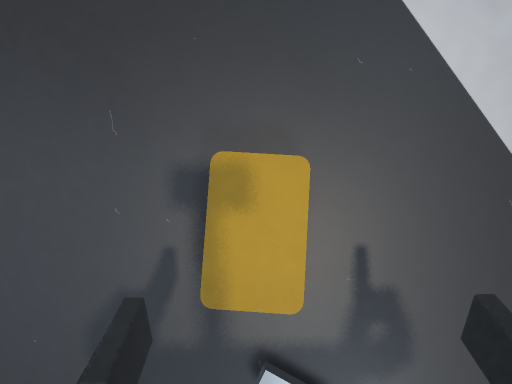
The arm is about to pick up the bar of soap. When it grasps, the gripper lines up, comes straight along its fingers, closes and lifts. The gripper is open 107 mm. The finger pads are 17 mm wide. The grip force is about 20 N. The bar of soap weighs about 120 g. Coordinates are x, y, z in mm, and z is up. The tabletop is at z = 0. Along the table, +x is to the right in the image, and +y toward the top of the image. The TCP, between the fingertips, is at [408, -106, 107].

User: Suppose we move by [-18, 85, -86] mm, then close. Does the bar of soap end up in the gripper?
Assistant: No
